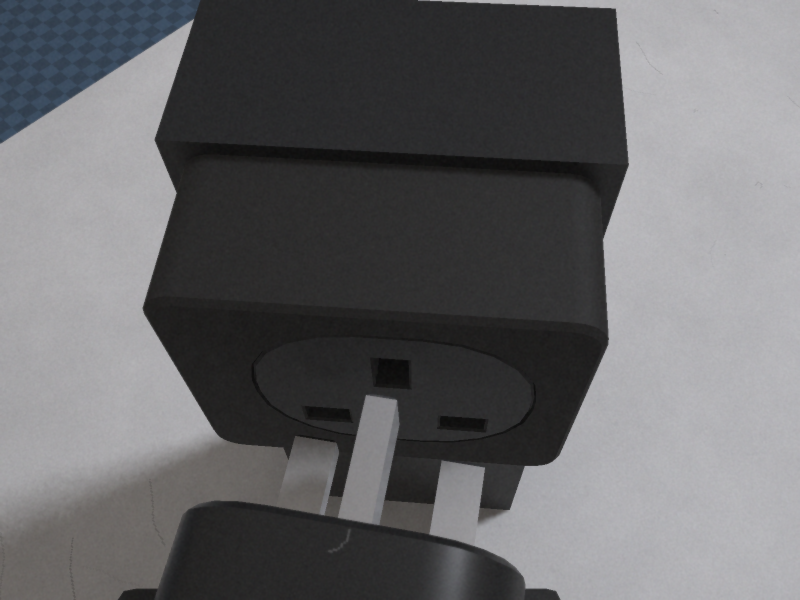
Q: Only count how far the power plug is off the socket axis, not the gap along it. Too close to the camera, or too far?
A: Too close.
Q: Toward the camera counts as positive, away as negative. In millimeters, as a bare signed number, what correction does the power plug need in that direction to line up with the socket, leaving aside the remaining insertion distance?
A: -8
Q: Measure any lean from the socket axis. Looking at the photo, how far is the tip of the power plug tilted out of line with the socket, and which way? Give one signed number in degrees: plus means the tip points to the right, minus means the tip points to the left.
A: 6°
